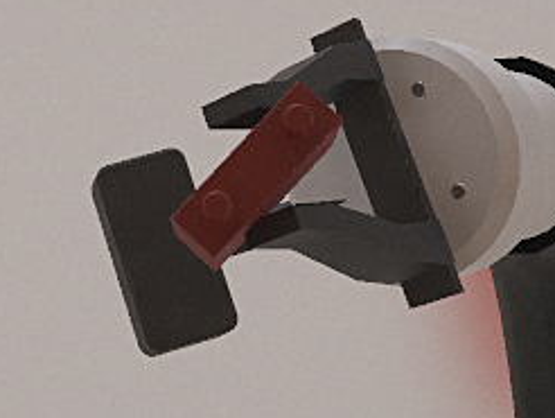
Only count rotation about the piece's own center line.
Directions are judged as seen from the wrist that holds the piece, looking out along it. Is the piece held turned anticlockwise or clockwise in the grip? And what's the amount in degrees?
29.3° clockwise
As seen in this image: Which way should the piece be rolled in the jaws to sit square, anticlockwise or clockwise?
Clockwise
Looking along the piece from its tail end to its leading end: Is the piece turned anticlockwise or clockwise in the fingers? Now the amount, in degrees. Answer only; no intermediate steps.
29.3° clockwise
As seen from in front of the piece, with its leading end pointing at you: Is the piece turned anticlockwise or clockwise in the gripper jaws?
Anticlockwise
